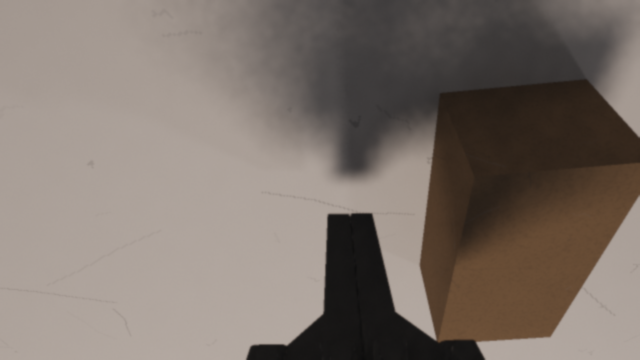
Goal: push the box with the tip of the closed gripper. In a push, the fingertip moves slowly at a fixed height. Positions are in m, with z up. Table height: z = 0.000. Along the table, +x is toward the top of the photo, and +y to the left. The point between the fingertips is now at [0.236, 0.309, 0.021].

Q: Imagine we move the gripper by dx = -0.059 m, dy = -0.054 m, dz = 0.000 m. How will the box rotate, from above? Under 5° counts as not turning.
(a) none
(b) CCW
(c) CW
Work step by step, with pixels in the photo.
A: The push goes from [348, 232] to [479, 324].
In the photo, it goes mostly right.
The center of mass is at [501, 229]. Projected to the push's height, it's at [507, 242].
The push's line passes below the center of mass.
Pushing right, below the center of mass, turns it counterclockwise.
Answer: b
